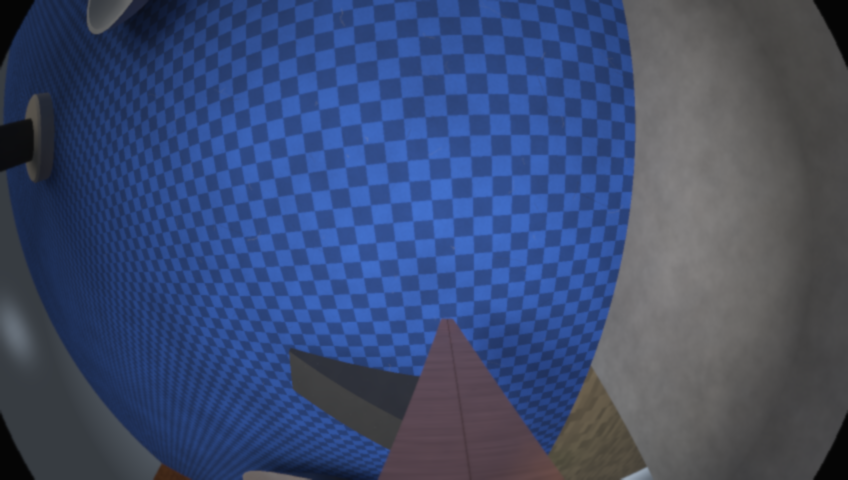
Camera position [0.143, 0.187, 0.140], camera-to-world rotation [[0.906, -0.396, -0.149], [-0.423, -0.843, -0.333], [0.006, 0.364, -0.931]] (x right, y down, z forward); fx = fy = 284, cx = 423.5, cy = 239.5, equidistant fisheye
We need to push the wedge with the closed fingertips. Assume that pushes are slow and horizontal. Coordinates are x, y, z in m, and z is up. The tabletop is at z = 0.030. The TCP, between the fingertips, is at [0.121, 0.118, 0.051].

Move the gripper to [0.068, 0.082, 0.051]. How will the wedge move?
It slides along with almost no turn.

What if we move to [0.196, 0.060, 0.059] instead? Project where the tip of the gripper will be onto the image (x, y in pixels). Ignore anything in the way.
[626, 350]

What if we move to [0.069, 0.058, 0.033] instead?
[403, 401]
